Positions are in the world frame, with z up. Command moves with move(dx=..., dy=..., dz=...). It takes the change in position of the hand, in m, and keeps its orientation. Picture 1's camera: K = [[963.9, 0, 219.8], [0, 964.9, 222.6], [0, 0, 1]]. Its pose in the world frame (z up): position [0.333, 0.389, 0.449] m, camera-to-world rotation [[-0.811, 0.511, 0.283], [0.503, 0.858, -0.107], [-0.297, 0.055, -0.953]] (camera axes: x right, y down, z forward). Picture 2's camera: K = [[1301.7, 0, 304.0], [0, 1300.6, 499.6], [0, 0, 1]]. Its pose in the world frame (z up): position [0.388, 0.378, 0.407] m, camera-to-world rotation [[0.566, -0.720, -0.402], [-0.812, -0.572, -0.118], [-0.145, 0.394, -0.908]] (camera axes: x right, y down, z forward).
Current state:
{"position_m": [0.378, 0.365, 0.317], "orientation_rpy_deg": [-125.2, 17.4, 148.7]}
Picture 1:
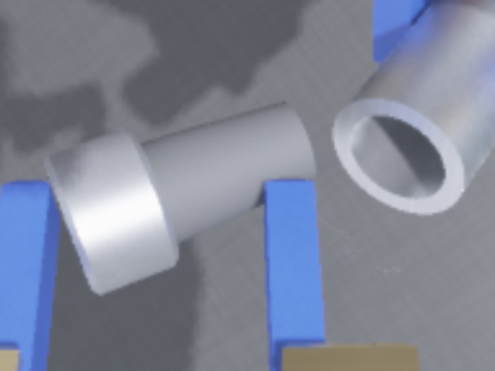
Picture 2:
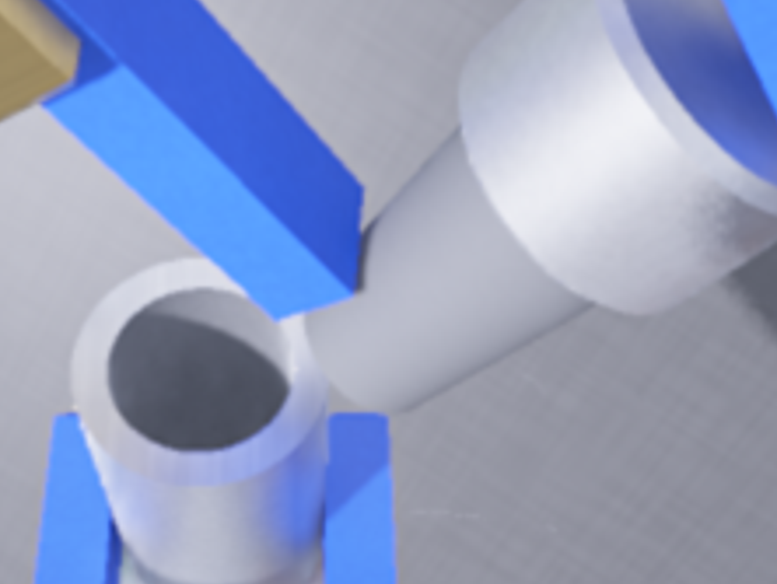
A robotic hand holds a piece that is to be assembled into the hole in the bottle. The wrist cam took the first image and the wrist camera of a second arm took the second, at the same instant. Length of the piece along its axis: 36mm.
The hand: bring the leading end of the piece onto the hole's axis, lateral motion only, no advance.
move(dx=-0.008, dy=0.012, dz=0.002)

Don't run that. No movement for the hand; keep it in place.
move(dx=0.000, dy=0.000, dz=0.000)

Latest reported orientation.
[-125.2, 17.4, 148.7]
